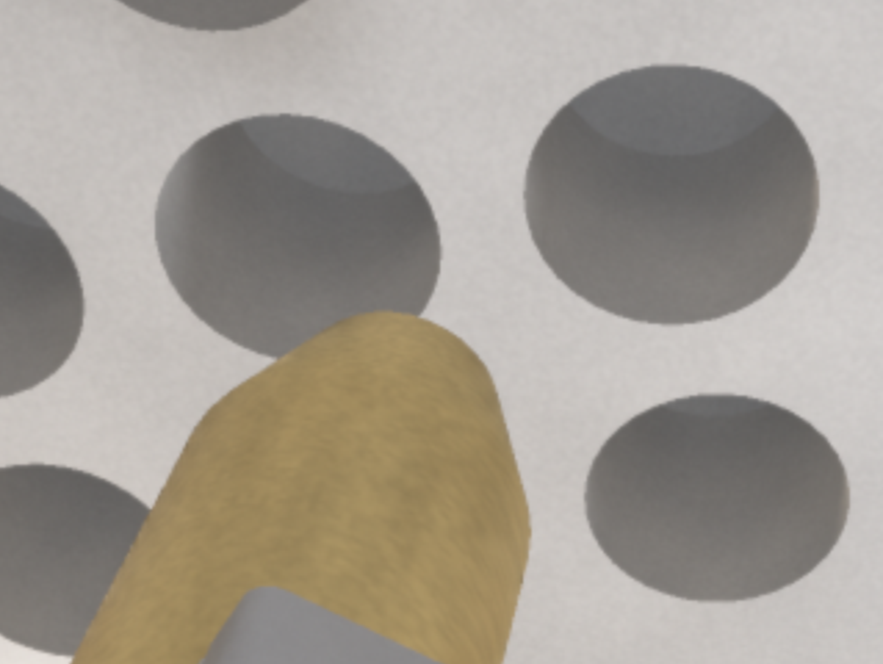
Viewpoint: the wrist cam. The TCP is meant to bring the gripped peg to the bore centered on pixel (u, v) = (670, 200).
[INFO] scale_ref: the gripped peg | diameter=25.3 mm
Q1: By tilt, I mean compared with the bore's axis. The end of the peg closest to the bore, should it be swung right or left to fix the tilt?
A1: It should be swung left.

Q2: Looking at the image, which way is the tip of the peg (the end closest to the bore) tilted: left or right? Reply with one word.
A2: right

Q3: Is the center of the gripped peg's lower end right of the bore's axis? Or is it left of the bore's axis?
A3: left

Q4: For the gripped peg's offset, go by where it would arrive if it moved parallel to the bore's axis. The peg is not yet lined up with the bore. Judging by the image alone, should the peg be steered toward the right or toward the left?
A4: Toward the right

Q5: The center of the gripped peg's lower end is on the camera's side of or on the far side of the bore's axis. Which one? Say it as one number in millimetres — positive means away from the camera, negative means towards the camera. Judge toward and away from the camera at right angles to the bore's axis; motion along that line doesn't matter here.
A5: +5.3

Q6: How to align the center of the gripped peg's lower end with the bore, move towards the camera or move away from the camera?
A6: towards

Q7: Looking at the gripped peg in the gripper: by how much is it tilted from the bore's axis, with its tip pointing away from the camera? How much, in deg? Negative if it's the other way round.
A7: +3

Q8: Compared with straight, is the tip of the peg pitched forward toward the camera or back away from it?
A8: The tip is pitched back away from the camera.
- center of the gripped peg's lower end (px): (396, 403)
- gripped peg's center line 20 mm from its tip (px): (338, 557)
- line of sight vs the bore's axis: 29 deg
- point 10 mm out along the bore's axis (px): (669, 260)
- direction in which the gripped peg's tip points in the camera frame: [0.12, -0.56, 0.82]
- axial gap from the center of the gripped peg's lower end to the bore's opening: 27.3 mm
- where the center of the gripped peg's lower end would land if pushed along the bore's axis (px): (435, 223)
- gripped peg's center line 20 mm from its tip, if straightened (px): (360, 571)
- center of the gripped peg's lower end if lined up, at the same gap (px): (665, 379)
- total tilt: 5 deg
